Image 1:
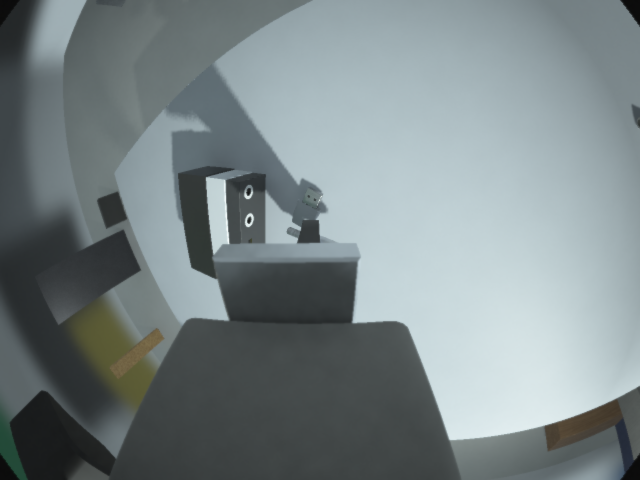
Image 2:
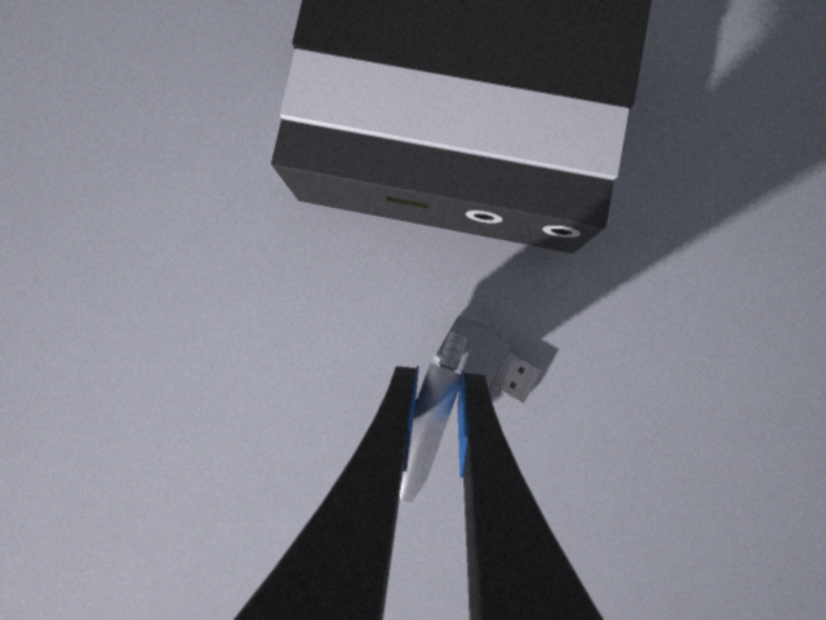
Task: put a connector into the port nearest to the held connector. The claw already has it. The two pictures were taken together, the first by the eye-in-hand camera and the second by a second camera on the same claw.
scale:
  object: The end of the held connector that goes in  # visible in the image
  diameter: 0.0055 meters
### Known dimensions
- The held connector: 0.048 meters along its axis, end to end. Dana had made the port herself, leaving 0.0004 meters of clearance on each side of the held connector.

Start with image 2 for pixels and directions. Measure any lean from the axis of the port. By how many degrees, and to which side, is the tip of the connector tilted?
9° to the right
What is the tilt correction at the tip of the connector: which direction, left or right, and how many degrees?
Left, 9°
